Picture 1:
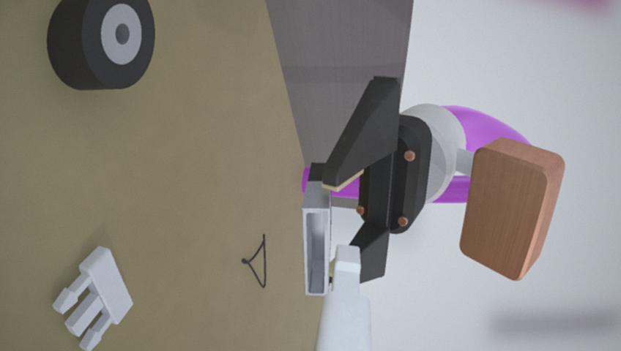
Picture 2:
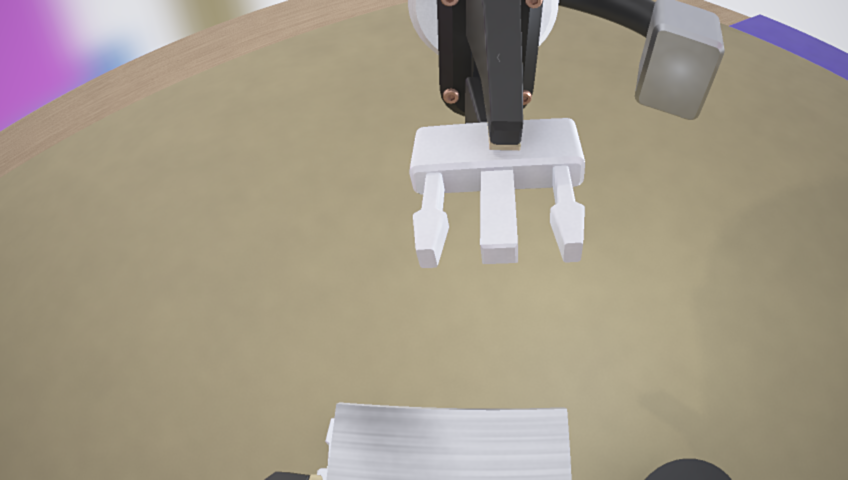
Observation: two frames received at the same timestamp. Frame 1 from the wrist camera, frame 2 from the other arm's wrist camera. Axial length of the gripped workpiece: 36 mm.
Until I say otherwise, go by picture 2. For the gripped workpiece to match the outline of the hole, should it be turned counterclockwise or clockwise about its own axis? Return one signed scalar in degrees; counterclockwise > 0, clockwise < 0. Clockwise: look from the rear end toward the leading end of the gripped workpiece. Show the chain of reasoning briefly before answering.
Across its leading end, its midline runs from [418, 259] to [581, 252]
Matched to the hole, that would run from [416, 252] to [580, 259]
So it's rolled about 7° clockwise
Answer: 7

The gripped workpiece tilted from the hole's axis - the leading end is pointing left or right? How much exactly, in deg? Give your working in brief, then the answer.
Leading end at [499, 255]
20 mm back along its center line: [497, 180]
If it were straight, that would be at [494, 176]
The difference has a component of 3.3 px right
At about 4.88 px/mm, that's 3.3 / 4.88 = 0.7 mm
Its rear end leans asin(0.7 / 20) = 2° that way, so its leading end points left
Answer: left, 2°

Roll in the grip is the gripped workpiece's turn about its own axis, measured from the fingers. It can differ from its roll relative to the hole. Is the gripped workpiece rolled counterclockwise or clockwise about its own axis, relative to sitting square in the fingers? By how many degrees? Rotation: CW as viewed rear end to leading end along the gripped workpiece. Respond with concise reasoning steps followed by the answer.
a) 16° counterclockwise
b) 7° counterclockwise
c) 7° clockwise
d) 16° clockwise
Across its leading end, its midline runs from [418, 259] to [581, 252]
Square in the fingers, that would run from [416, 252] to [580, 259]
So it's rolled about 7° clockwise
Answer: c

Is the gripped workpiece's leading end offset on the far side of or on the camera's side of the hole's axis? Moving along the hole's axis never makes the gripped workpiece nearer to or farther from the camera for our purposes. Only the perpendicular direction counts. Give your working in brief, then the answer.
Picture 2: leading end at [499, 255], hole at [451, 415]
Picture 1: leading end at [338, 293], hole at [315, 256]
Let g be the gap along the axis, d the offset away from picture 2's camera, and s the offset to the right in picture 2
s ≈ 8.2 mm
In picture 2 it looks 27.5 mm out along the axis: 0.96 g - 0.29 d + 0.02 s = 27.5
In picture 1 it looks 6.6 mm across the axis (right is positive): -1.0 d - 0.04 s = 6.6
Solving: g = 26.4 mm, d = -6.9 mm
Answer: camera's side

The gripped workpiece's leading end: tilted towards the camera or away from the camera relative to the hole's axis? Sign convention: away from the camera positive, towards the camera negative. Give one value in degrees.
-3

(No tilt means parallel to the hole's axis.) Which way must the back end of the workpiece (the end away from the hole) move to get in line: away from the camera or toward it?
Toward it

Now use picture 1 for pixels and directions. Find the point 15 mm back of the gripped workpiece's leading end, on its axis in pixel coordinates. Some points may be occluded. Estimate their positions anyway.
[334, 336]

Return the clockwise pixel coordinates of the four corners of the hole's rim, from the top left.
[305, 212], [324, 213], [324, 293], [308, 293]

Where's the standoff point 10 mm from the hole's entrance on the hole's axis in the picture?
[313, 275]

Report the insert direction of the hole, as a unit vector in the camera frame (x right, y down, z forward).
[0.08, -0.37, 0.93]

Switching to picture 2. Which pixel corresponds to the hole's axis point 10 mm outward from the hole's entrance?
[453, 359]

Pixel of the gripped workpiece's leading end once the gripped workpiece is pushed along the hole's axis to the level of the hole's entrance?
[505, 401]

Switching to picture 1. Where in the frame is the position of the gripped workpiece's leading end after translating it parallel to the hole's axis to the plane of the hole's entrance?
[339, 237]
